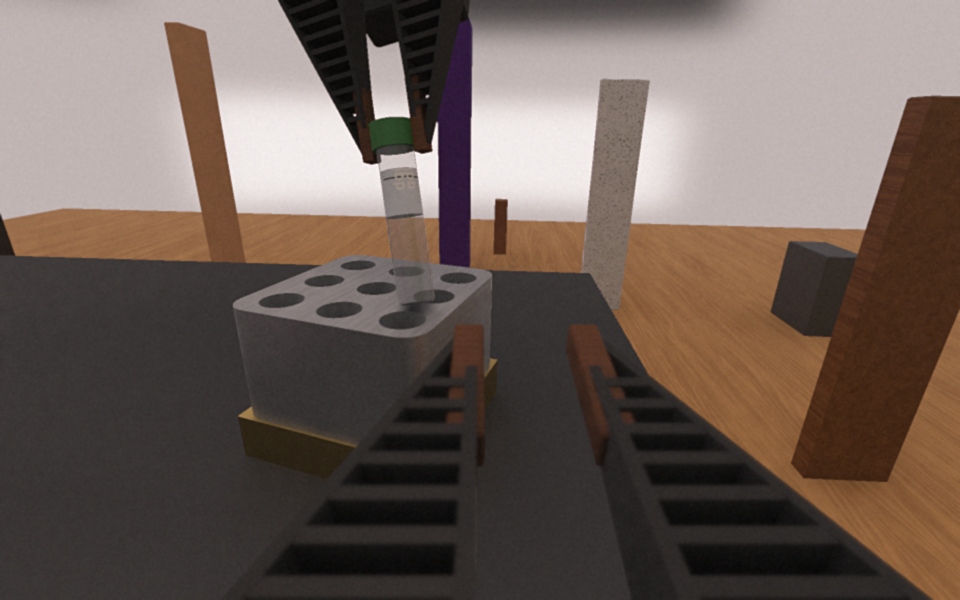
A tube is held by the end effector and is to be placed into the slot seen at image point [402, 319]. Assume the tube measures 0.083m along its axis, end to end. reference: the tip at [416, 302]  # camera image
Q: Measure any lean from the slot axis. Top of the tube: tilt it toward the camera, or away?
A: Toward
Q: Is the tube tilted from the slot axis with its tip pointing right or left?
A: right
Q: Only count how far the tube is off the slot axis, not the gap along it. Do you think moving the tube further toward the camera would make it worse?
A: No
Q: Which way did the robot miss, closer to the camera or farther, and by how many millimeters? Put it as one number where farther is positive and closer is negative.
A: +14.5 mm
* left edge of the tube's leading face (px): [400, 305]
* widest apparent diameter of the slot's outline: 48 px
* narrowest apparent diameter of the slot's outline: 18 px
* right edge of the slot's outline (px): [426, 318]
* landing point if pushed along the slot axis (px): [417, 307]
